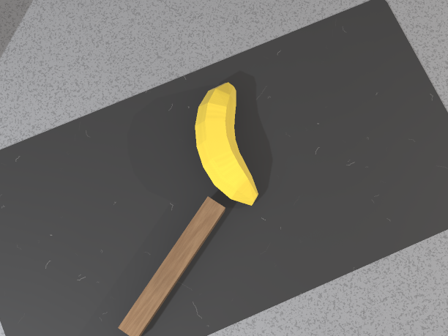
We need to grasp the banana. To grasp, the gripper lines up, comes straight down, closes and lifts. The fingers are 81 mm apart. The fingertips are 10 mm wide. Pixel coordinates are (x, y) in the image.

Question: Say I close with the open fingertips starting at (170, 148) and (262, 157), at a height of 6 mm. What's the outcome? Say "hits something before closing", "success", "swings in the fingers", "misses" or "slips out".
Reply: success
